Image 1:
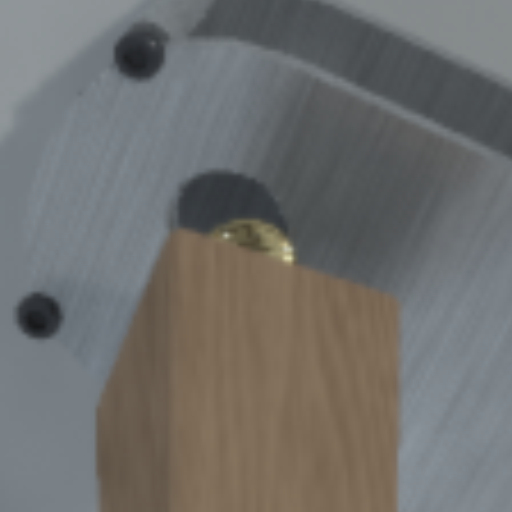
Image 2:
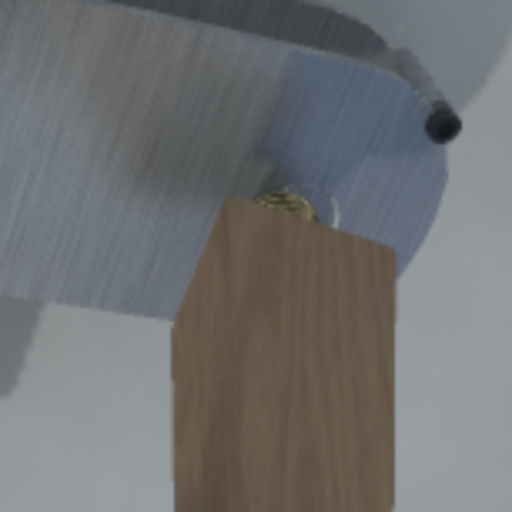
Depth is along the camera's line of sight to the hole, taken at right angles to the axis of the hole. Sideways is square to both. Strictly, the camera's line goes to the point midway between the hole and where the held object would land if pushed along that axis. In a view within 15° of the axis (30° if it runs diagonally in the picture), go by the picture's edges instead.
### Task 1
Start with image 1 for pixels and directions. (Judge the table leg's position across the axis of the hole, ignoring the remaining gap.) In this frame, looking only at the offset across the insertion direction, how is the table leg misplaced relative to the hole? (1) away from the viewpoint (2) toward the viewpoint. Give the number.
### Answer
1

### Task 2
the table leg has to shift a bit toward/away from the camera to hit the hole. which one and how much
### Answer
toward, 0.8 mm

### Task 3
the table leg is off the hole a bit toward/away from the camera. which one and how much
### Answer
away, 0.8 mm

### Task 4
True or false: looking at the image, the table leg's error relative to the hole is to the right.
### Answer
True

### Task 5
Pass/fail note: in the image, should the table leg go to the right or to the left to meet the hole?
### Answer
To the left

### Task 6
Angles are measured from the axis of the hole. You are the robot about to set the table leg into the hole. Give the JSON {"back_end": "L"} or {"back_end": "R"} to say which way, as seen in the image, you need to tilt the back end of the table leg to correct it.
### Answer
{"back_end": "L"}
